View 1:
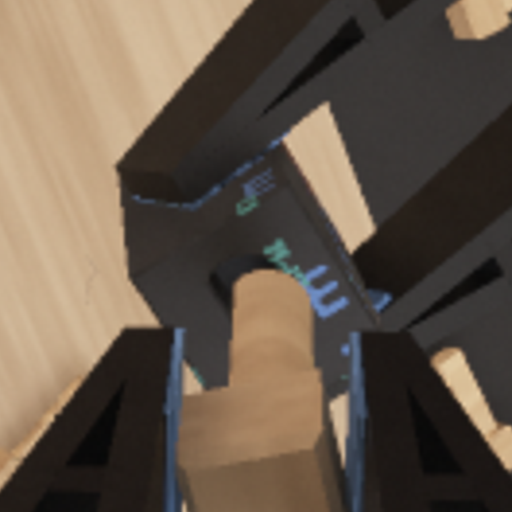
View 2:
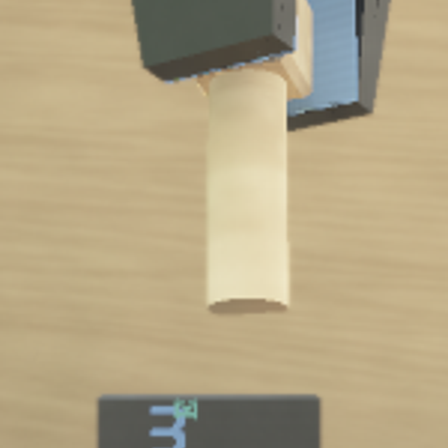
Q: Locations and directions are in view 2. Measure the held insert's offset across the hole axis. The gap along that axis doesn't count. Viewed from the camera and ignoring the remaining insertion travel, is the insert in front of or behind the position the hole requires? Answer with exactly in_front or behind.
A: in_front
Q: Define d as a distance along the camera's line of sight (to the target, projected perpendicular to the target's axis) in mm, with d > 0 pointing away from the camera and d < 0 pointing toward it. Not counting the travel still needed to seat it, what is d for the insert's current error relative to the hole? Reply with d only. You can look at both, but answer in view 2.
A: -2
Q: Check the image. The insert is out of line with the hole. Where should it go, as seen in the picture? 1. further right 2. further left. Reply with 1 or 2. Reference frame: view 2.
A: 2
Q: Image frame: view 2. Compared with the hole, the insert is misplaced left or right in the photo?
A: Right
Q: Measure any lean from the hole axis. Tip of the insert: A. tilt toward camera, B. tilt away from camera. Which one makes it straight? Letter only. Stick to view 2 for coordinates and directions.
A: B
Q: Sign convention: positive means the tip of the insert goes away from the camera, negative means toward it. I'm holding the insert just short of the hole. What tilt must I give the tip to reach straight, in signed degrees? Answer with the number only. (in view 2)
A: 7.8
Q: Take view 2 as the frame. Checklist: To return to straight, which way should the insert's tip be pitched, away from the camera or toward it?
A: The tip should be pitched 7.8° away from the camera.
